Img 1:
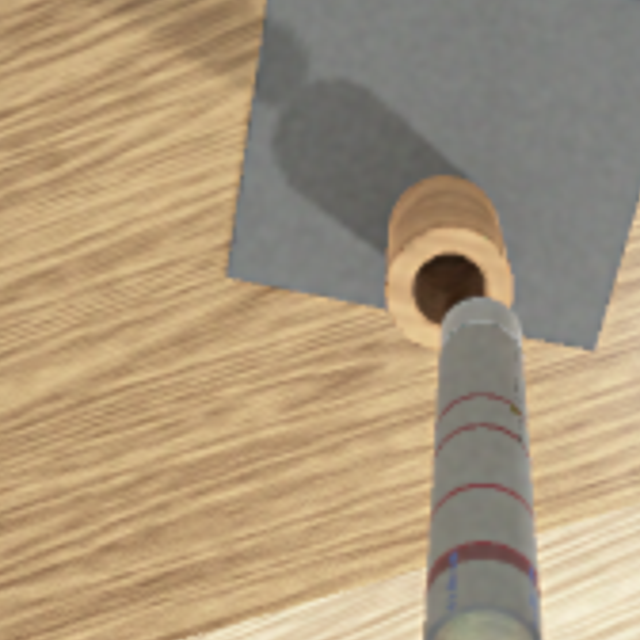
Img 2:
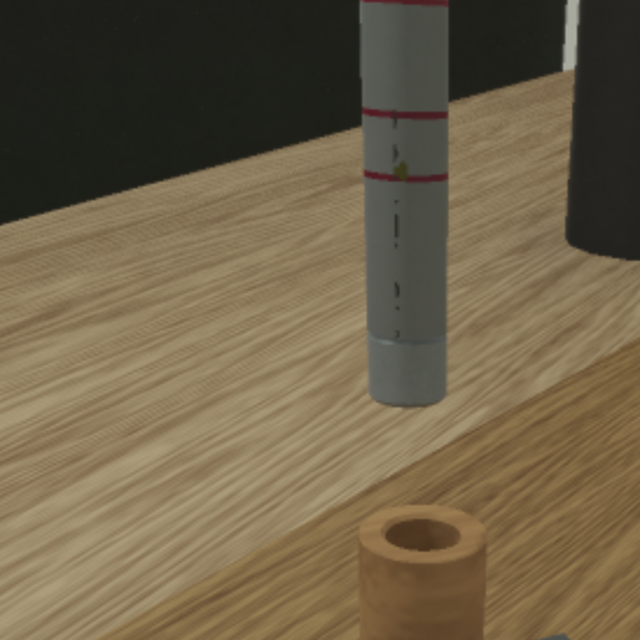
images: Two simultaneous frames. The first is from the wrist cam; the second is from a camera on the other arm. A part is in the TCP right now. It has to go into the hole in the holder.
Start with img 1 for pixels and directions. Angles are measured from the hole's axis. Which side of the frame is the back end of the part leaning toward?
Left

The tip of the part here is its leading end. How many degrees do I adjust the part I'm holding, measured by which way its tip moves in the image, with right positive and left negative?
-3°

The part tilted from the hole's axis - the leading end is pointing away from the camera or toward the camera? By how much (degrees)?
Toward, 4°

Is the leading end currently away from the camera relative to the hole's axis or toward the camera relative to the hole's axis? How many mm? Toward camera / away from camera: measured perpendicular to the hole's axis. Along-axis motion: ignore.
Toward, 0.6 mm

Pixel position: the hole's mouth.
(449, 291)

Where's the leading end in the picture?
(480, 333)

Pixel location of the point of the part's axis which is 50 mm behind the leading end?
(481, 465)

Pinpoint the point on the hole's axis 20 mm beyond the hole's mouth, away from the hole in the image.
(451, 322)

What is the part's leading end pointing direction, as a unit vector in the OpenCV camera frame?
[0.06, -0.54, 0.84]

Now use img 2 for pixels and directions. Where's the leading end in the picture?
(408, 398)

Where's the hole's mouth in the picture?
(423, 531)

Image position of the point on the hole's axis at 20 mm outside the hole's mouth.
(424, 440)

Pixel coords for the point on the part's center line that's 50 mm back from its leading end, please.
(405, 119)

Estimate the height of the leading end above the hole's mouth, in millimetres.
30.2 mm

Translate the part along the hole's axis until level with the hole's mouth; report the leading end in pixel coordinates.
(407, 540)

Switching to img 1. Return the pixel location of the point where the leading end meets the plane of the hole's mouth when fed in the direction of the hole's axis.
(473, 285)

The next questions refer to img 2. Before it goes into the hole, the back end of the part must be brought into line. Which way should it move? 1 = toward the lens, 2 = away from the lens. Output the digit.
1

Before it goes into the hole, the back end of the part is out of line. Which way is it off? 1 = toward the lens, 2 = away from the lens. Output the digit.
2

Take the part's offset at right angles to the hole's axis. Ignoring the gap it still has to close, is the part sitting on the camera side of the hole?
Yes

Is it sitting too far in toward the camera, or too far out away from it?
Too far in toward the camera
